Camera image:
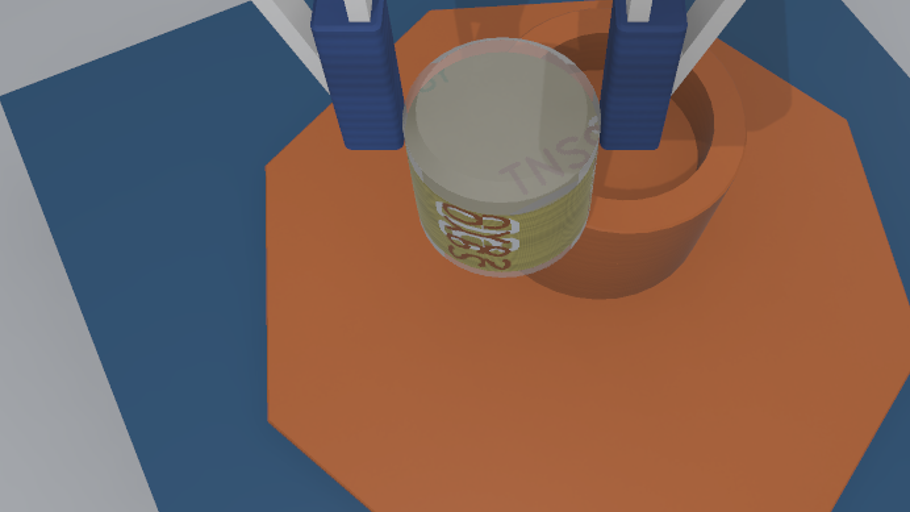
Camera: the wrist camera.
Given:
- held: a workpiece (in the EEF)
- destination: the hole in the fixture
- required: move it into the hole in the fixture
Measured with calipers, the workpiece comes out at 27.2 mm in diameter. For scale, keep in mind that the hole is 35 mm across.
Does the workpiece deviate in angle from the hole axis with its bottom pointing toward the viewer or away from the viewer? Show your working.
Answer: Bottom at (503, 204)
20 mm back along its center line: (502, 136)
If it were straight, that would be at (512, 142)
The difference has a component of 3.7 px away from the viewer
At about 6.16 px/mm, that's 3.7 / 6.16 = 0.6 mm
Its back end leans asin(0.6 / 20) = 2° that way, so its bottom points toward the viewer
Final answer: toward

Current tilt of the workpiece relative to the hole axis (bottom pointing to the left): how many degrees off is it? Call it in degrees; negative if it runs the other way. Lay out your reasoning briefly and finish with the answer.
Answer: Bottom at (503, 204)
20 mm back along its center line: (502, 136)
If it were straight, that would be at (512, 142)
The difference has a component of 11.7 px to the left
At about 7.07 px/mm, that's 11.7 / 7.07 = 1.7 mm
Its back end leans asin(1.7 / 20) = 5° that way, so its bottom points to the right
Final answer: -5

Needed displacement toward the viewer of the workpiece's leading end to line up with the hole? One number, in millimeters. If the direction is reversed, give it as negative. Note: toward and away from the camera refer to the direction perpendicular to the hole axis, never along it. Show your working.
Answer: Bottom at (503, 204), hole at (617, 112)
Gap along the axis ≈ 7.4 mm
Pushed straight in, it lands at (501, 224)
Its miss has a component of 135.9 px toward the viewer
Scale that way ≈ 5.07 px/mm
Offset = 135.9 / 5.07 = 26.8 mm
Final answer: -26.8

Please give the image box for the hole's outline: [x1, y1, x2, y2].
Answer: [521, 32, 714, 199]

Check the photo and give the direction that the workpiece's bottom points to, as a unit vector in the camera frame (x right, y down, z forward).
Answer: [0.00, 0.52, 0.86]
